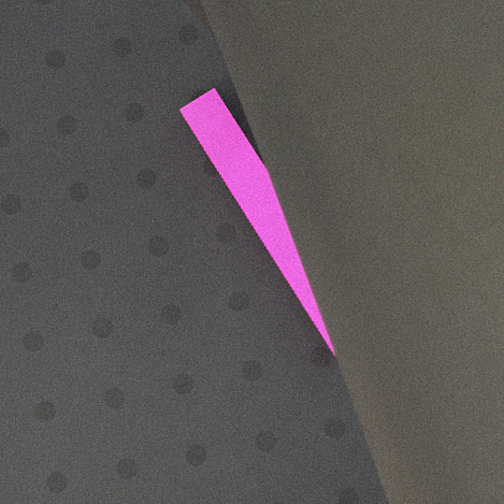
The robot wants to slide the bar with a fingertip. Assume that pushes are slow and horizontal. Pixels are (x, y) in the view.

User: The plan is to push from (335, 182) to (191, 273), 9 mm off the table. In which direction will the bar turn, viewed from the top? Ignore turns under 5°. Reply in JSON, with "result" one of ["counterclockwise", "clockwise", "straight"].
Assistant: {"result": "counterclockwise"}
